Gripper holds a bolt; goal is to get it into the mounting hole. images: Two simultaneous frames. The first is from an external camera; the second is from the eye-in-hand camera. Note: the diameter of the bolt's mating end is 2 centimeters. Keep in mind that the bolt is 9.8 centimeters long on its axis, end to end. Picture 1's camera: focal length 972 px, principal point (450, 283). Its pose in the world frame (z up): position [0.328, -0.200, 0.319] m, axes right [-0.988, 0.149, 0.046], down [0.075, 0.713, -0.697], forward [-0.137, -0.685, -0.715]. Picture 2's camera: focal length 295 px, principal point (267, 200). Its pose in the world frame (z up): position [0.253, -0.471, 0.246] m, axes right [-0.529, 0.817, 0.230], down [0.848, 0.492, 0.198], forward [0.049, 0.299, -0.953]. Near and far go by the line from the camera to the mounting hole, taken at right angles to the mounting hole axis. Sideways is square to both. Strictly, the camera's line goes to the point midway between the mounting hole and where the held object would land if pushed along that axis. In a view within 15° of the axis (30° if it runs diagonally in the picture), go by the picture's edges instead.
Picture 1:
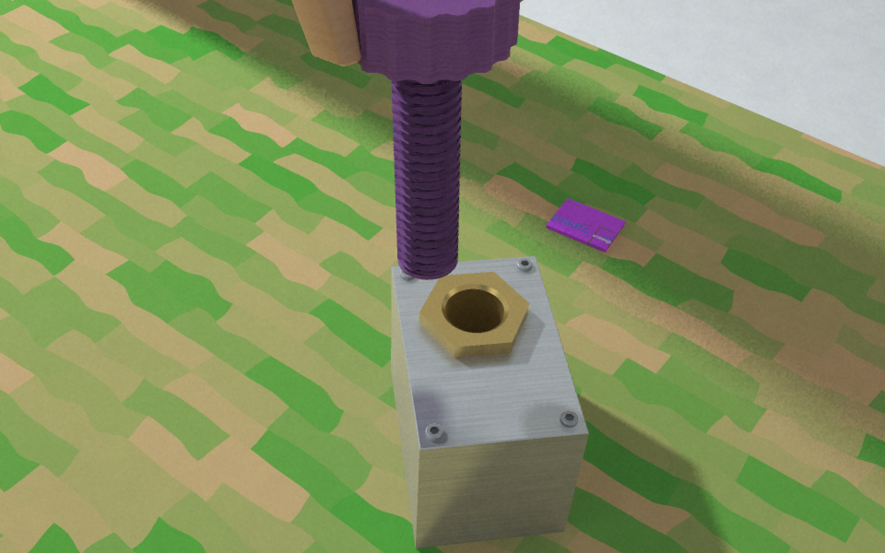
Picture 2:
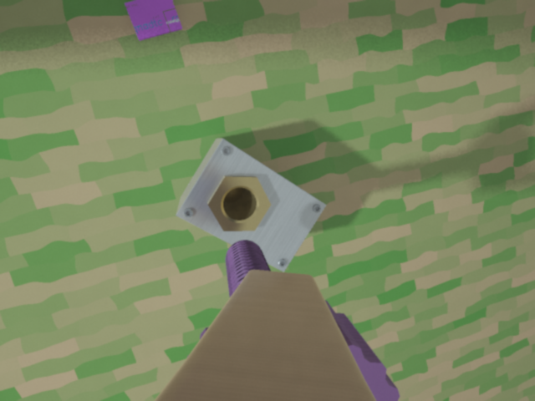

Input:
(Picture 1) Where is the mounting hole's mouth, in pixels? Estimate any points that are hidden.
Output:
(475, 307)
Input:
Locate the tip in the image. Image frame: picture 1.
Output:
(427, 260)
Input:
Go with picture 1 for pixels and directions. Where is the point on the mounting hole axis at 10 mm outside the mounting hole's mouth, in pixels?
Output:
(476, 288)
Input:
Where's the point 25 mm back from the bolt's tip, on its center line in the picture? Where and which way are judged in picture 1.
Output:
(427, 199)
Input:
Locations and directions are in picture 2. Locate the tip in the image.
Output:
(244, 256)
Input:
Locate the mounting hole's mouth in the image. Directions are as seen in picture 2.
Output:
(240, 204)
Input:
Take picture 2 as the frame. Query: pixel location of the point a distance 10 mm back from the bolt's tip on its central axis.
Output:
(246, 264)
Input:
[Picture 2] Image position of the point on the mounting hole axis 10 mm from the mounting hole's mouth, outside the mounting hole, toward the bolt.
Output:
(242, 208)
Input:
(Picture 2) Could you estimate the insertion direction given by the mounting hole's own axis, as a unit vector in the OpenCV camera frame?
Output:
[-0.23, -0.20, 0.95]
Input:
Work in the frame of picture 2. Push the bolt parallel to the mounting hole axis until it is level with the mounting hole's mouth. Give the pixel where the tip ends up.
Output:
(235, 236)
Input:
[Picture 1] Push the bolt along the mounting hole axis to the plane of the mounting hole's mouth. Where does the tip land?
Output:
(424, 330)
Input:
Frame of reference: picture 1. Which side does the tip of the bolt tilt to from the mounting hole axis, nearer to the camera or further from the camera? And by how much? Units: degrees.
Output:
Nearer, 2°
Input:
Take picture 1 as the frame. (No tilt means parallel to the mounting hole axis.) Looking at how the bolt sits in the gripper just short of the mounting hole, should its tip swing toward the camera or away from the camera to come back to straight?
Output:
Its tip should swing 2° away from the camera.
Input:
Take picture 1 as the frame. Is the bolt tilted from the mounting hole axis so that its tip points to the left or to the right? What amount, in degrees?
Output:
Right, 2°
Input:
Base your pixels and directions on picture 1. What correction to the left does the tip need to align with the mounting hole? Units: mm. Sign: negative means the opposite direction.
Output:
-17
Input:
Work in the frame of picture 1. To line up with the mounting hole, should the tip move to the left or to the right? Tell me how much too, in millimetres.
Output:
Right, 17 mm
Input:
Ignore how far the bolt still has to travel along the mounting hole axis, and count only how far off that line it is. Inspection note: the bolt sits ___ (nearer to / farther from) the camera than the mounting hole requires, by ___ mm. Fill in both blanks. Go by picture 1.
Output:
Nearer to, 12 mm
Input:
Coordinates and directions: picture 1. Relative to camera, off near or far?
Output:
Near
